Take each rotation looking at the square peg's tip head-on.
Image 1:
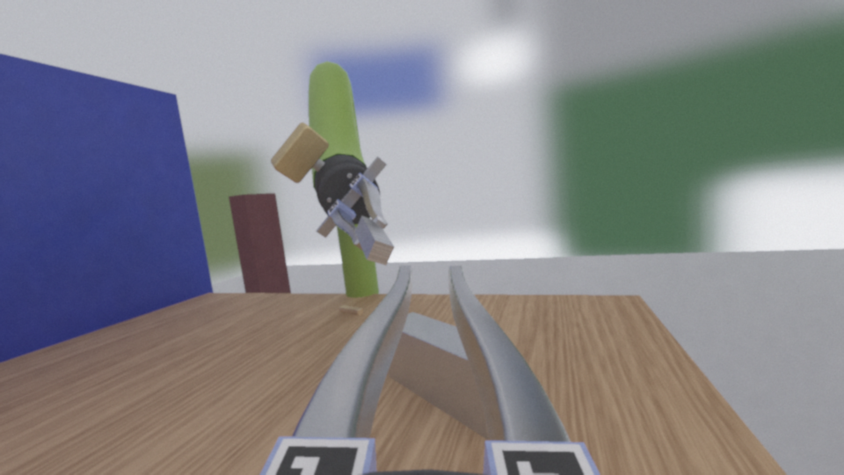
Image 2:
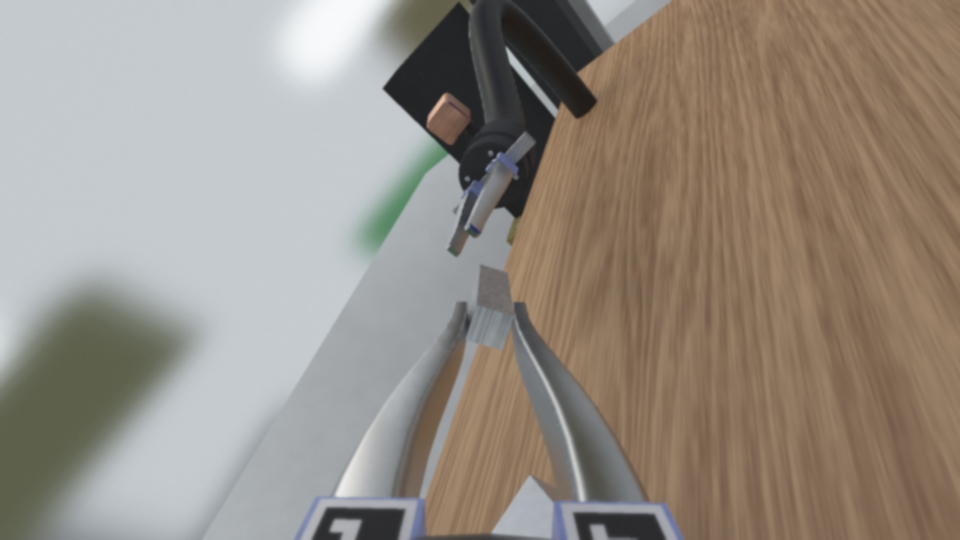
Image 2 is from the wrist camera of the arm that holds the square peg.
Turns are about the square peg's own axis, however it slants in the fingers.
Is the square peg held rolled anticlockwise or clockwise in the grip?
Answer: anticlockwise
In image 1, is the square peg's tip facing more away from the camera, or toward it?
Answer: toward
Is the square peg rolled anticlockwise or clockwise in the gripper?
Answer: anticlockwise
